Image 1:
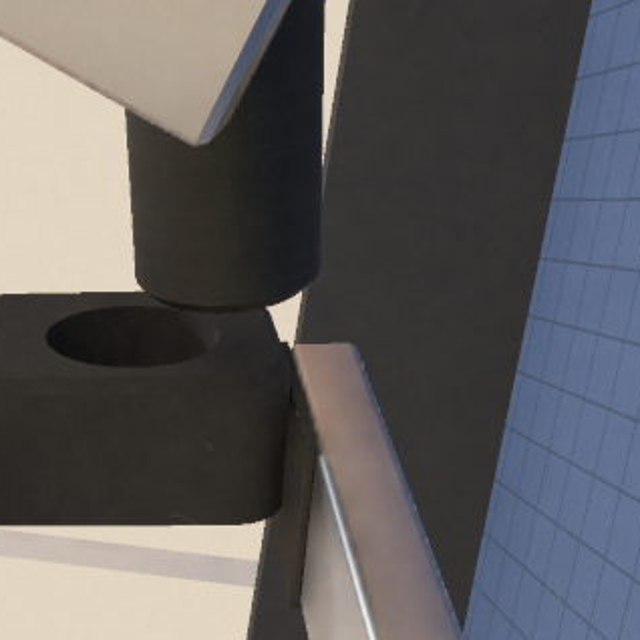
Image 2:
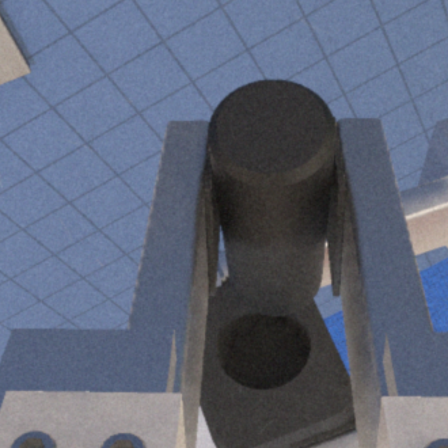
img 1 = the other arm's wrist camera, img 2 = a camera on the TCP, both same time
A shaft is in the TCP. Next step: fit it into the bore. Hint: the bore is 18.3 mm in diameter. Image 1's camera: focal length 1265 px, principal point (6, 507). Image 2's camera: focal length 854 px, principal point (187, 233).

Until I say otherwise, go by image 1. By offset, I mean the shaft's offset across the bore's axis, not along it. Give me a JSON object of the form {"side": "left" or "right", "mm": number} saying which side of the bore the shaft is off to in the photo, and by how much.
{"side": "right", "mm": 9.4}

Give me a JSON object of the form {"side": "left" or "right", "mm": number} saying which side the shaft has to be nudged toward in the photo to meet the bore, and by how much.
{"side": "left", "mm": 9.4}

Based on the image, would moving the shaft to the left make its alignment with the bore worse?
No

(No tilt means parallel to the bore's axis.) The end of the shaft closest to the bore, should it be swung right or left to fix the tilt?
It should be swung left.

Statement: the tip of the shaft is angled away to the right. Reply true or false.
true

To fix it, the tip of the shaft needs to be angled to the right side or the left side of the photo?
It needs to be angled to the left side.

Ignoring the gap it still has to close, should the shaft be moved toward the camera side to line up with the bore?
No

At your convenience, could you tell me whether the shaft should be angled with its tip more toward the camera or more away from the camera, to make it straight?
Toward

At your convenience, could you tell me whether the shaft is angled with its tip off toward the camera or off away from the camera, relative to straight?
Away

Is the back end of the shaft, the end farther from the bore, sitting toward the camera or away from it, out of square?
Toward the camera
